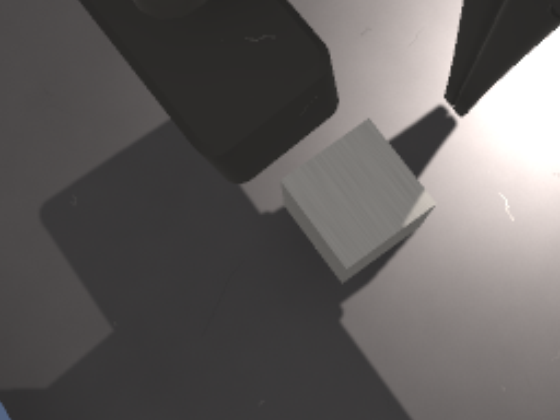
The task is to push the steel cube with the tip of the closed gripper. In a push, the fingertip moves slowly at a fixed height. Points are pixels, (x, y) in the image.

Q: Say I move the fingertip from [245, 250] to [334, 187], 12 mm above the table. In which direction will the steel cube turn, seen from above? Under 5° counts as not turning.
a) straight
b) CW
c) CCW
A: b
